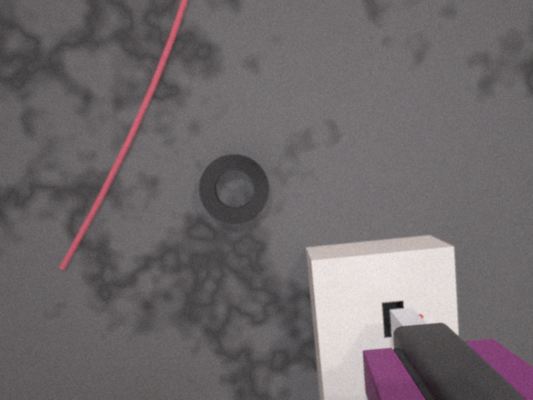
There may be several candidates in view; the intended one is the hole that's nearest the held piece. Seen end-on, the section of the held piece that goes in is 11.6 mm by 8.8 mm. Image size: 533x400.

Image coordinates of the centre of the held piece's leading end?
(401, 326)

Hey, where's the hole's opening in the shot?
(393, 319)

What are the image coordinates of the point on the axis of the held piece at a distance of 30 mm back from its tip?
(447, 384)

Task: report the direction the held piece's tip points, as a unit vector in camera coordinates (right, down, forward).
[0.01, -0.11, 0.99]

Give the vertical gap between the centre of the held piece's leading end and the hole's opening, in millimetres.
7.8 mm

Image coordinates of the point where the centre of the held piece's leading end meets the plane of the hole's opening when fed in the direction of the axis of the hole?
(393, 316)

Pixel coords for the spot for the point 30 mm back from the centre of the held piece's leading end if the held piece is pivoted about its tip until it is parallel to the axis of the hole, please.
(447, 384)

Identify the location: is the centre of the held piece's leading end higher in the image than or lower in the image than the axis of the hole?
Higher

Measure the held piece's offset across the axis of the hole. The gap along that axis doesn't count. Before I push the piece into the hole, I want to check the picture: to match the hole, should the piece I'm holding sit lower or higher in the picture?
lower

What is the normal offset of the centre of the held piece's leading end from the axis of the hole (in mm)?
1.1 mm
